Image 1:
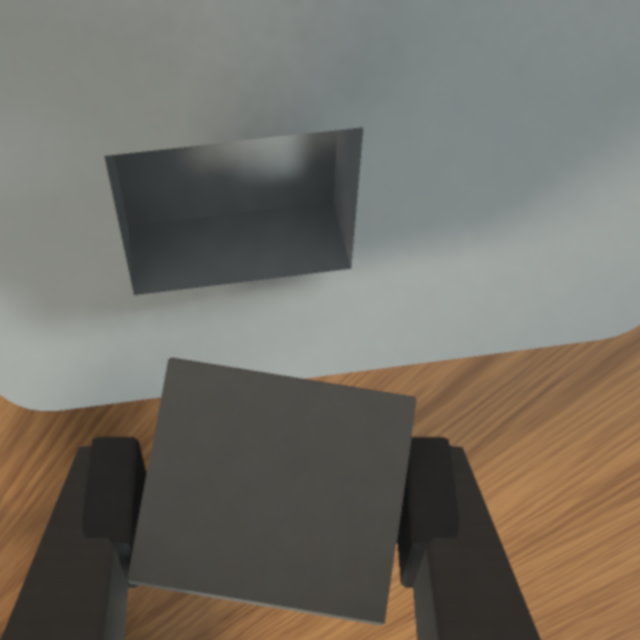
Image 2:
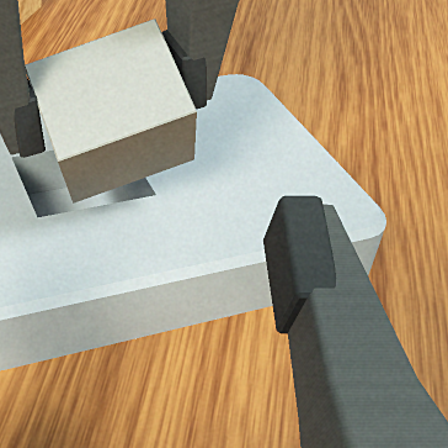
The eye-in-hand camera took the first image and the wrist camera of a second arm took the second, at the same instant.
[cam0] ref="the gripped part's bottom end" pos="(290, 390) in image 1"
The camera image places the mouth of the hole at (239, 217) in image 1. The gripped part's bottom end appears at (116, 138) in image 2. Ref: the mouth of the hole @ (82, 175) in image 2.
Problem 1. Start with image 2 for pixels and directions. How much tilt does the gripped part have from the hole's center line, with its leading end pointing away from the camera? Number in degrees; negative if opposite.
31
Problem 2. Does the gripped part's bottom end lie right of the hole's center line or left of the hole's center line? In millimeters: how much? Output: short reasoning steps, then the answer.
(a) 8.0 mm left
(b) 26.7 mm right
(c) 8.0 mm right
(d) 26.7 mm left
Leading end at (116, 138), hole at (82, 175)
Gap along the axis ≈ 19.9 mm
Pushed straight in, it lands at (111, 203)
Its miss has a component of 31.1 px right
Scale that way ≈ 3.91 px/mm
Offset = 31.1 / 3.91 = 8.0 mm
Answer: c
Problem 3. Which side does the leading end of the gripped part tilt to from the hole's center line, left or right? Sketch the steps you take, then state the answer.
Leading end at (116, 138)
20 mm back along its center line: (110, 101)
If it were straight, that would be at (122, 64)
The difference has a component of 10.4 px left
At about 4.6 px/mm, that's 10.4 / 4.6 = 2.3 mm
Its rear end leans asin(2.3 / 20) = 7° that way, so its leading end points right
Answer: right
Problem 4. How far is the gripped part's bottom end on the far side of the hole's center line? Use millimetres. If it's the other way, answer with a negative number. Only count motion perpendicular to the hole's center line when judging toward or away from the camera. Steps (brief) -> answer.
Image 2: leading end at (116, 138), hole at (82, 175)
Image 1: leading end at (290, 390), hole at (239, 217)
Let g be the gap along the axis, d the offset away from image 2's camera, and s the offset to the right in image 2
s ≈ 8.0 mm
In image 2 it looks 9.2 mm out along the axis: 0.78 g + 0.62 d - 0.01 s = 9.2
In image 1 it looks 23.0 mm out along the axis: 0.7 g - 0.64 d + 0.32 s = 23.0
Solving: g = 19.9 mm, d = -10.1 mm
Answer: -10.1
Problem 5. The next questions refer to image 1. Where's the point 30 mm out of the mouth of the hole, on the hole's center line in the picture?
(273, 404)
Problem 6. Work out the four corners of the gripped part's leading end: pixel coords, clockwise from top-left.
(168, 356), (417, 396), (391, 418), (187, 385)
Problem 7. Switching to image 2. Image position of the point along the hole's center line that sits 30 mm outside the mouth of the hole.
(87, 77)
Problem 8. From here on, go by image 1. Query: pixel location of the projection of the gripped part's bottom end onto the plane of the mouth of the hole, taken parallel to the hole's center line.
(268, 278)
